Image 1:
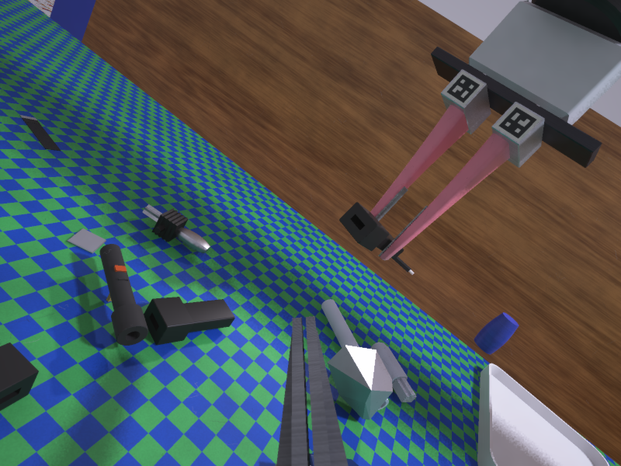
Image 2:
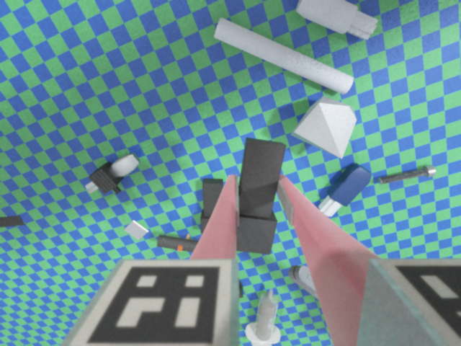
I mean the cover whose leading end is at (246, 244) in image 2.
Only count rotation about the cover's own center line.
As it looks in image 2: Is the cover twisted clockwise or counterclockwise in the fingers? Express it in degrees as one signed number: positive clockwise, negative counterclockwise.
-3
